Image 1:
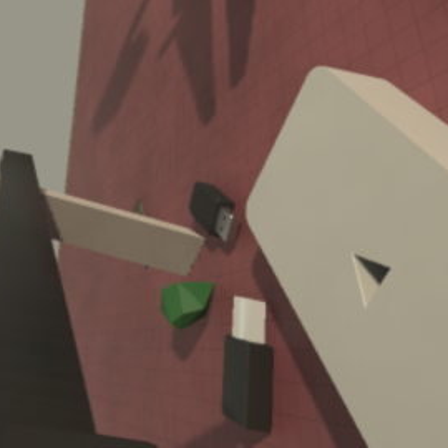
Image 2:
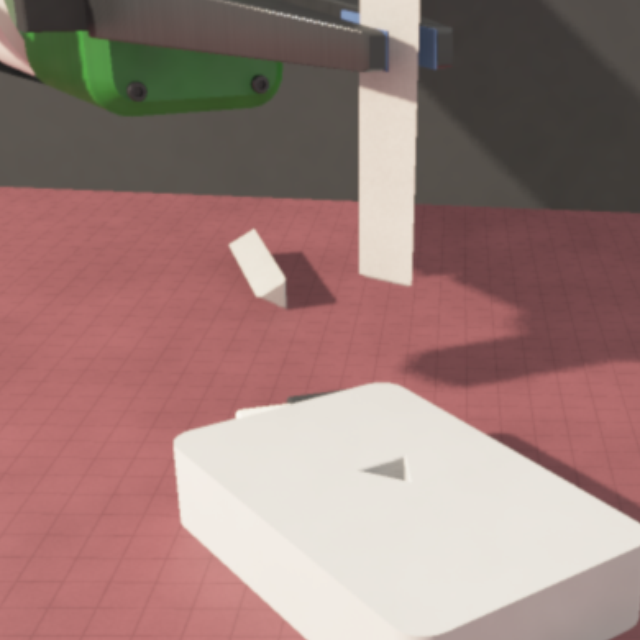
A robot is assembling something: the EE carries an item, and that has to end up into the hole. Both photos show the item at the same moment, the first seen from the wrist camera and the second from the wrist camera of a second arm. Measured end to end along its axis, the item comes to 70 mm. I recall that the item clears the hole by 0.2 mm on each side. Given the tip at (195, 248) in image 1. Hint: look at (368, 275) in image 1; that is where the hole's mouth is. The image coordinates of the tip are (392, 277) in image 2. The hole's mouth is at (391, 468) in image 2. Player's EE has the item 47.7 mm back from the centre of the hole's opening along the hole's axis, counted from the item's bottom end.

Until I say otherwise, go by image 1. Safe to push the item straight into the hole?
No. Swing the item's rear end 5° down in the image and 3° towards the camera, pivoting on its tip. Shift the item 1 mm up in the image. Then guide it straight in.
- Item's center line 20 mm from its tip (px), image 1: (120, 227)
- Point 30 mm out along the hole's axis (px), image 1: (261, 255)
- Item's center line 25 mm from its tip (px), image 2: (394, 167)
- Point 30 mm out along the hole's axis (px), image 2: (390, 352)
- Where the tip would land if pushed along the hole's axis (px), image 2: (393, 466)
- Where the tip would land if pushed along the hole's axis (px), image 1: (368, 280)

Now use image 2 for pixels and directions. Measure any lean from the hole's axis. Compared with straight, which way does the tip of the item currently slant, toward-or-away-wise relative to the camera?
Away from the camera

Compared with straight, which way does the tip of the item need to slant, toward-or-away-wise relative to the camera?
Toward the camera
